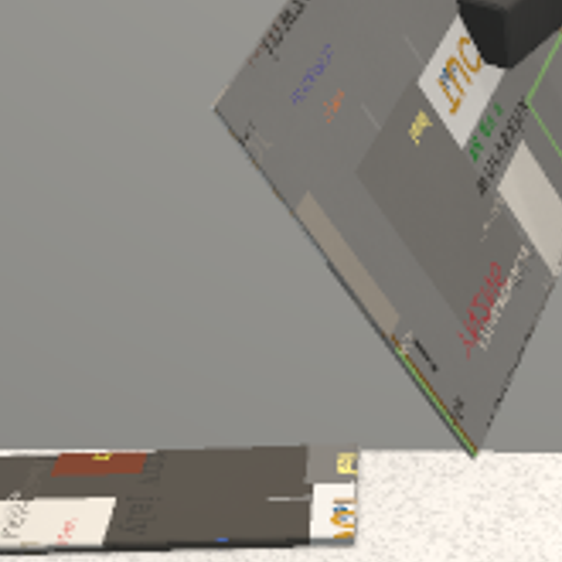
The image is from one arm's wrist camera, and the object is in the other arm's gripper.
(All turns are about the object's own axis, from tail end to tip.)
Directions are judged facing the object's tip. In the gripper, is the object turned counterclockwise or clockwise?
Counterclockwise
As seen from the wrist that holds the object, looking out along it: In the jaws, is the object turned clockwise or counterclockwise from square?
Clockwise
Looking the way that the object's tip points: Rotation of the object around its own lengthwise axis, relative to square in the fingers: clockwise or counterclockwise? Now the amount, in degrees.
Clockwise, 26°
